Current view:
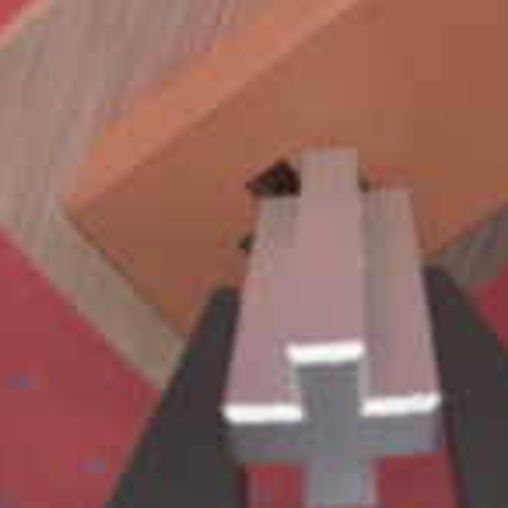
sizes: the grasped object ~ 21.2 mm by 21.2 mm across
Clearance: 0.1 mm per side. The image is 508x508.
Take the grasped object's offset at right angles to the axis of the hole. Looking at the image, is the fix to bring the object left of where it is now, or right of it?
The fix is to bring it left.
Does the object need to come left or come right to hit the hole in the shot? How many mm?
Left, 4.3 mm
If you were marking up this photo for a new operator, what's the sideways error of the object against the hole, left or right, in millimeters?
Right, 4.3 mm
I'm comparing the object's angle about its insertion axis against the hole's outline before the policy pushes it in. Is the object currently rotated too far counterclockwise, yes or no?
No.
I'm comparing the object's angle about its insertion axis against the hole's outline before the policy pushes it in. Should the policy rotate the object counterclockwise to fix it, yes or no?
Yes.
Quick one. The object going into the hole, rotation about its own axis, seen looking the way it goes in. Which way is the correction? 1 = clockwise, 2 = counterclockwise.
2
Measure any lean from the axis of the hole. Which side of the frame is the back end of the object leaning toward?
Left
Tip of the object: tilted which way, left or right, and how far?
2.8° to the right
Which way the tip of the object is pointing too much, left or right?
It points too much to the right.
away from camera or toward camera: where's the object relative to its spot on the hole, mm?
toward camera, 2.8 mm
